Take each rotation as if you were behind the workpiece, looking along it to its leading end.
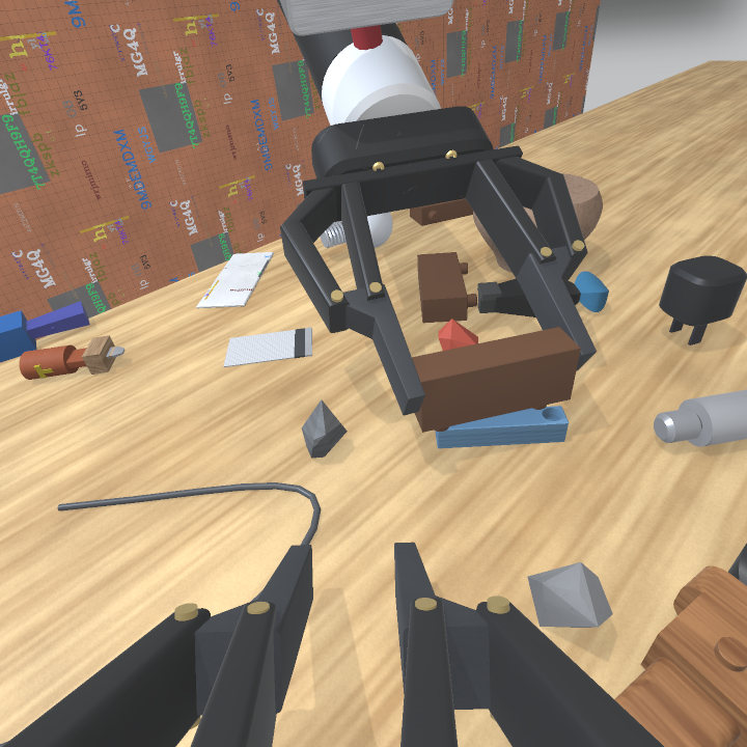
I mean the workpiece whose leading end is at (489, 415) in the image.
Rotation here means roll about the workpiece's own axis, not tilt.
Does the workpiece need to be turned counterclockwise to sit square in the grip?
Yes
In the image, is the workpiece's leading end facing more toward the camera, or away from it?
Away
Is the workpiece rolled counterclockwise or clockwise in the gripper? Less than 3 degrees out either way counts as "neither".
Clockwise
